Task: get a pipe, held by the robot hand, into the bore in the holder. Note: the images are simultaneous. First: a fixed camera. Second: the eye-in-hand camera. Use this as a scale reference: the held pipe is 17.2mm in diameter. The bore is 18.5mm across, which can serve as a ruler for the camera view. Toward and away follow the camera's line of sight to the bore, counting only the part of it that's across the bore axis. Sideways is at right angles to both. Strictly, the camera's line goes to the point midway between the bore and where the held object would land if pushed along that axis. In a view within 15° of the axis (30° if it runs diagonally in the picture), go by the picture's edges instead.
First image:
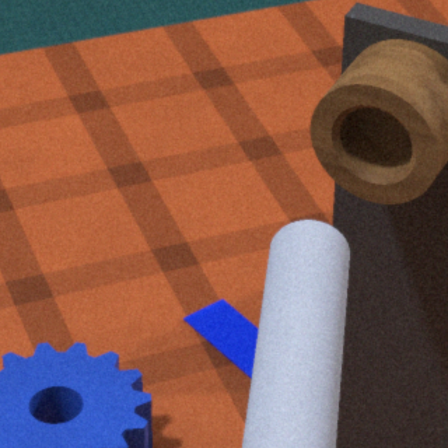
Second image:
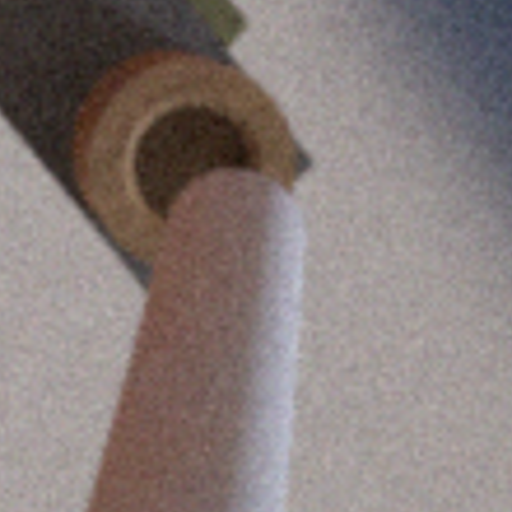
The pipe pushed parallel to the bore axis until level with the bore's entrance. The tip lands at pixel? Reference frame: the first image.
(388, 149)

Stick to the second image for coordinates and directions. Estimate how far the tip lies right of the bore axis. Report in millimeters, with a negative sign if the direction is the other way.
-3

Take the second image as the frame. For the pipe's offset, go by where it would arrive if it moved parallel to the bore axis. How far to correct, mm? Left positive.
-3 mm

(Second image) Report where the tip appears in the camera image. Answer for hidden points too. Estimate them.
(235, 233)

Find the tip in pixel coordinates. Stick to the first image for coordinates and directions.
(309, 252)

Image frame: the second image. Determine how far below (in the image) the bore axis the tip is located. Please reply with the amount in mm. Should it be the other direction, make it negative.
3

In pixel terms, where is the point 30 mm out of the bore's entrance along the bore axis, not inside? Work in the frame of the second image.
(234, 196)

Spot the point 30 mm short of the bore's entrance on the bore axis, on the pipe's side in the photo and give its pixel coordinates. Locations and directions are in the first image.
(320, 214)

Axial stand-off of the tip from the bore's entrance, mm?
44 mm

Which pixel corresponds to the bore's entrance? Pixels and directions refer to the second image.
(193, 166)

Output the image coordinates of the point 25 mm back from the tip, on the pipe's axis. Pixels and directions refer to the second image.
(219, 329)

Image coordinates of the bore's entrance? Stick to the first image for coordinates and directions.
(373, 145)

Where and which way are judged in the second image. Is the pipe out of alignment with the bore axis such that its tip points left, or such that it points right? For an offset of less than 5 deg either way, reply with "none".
right

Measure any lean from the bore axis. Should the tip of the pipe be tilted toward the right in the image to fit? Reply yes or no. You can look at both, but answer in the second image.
no

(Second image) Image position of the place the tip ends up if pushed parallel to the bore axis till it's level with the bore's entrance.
(175, 183)

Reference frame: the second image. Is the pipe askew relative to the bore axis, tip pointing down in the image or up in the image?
up

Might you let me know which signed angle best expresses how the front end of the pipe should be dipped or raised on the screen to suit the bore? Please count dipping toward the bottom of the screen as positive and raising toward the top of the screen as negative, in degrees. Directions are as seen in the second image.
+15°

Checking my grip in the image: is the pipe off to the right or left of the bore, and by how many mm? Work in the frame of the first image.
Right, 3 mm

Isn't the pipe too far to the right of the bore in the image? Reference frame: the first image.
Yes
